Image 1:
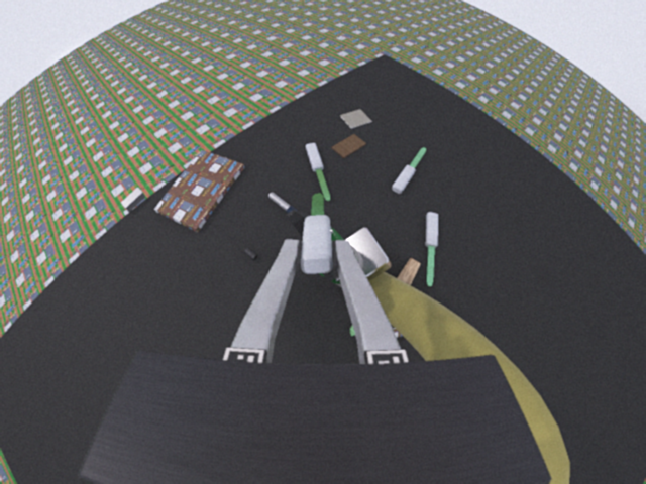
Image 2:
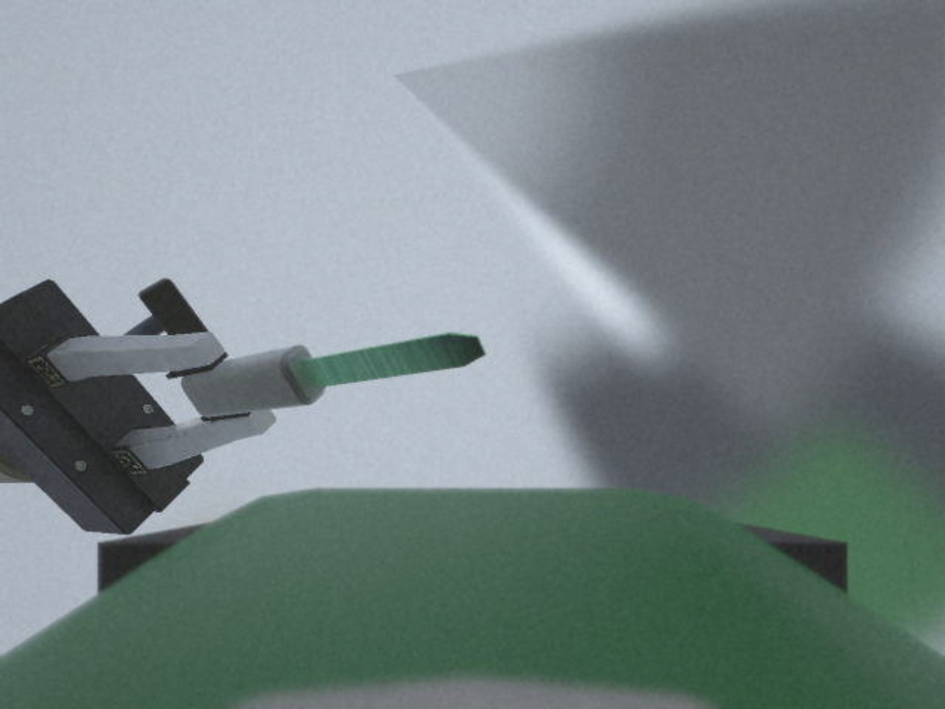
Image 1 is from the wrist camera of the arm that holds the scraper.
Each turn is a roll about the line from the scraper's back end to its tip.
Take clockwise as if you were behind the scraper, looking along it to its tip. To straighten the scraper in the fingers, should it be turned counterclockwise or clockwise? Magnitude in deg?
Clockwise, 5°
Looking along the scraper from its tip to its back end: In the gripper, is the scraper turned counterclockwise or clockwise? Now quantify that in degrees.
Clockwise, 5°
